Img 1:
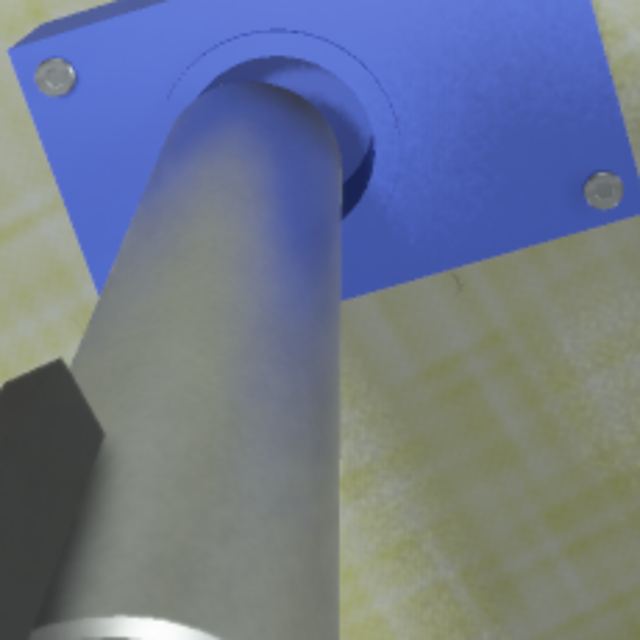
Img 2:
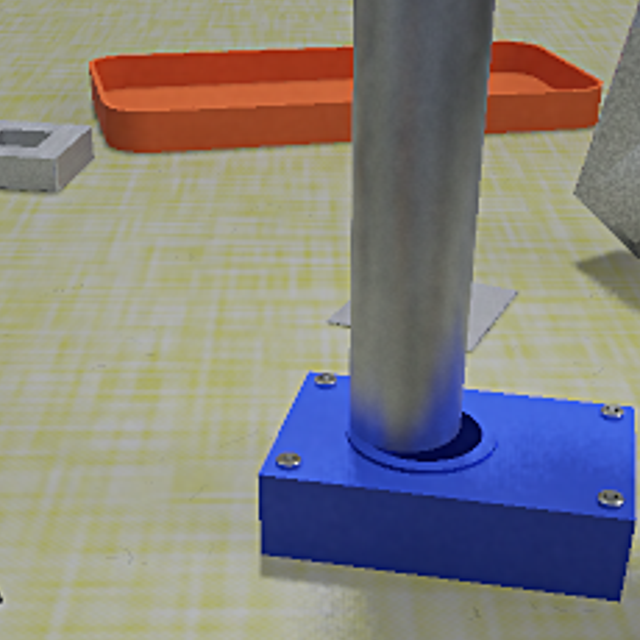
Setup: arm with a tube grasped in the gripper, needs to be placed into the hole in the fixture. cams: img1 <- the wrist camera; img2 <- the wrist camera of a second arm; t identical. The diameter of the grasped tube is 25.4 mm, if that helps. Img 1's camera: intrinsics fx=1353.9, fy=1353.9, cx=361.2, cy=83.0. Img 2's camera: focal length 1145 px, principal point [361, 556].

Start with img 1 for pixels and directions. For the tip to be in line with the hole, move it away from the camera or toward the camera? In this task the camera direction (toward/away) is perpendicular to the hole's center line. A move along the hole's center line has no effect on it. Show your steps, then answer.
Img 1: tip at [251, 168], hole at [278, 150]
Img 2: tip at [404, 421], hole at [422, 430]
Let g be the gap along the axis, d the offset away from img 1's camera, and s the offset to the right in img 1
s ≈ -3.0 mm
In img 1 it looks 3.2 mm out along the axis: 0.27 g + 0.96 d + 0.03 s = 3.2
In img 2 it looks 1.8 mm out along the axis: 0.87 g - 0.39 d - 0.3 s = 1.8
Solving: g = 2.3 mm, d = 2.8 mm
So: toward
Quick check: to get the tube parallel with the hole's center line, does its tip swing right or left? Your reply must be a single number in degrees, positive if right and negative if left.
+1
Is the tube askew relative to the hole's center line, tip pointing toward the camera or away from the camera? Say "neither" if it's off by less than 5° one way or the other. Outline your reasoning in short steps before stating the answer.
If it were straight, the tube would be seen about 17° from end-on
It's seen about 19° from end-on
Its tail end leans 19 - 17 = 2° away from the camera, so its tip points toward the camera
So: neither
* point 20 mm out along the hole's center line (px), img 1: [268, 192]
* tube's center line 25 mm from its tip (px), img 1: [238, 233]
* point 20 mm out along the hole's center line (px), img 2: [427, 350]
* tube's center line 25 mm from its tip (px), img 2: [409, 321]
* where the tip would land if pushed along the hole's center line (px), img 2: [404, 430]
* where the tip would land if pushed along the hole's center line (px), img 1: [253, 163]
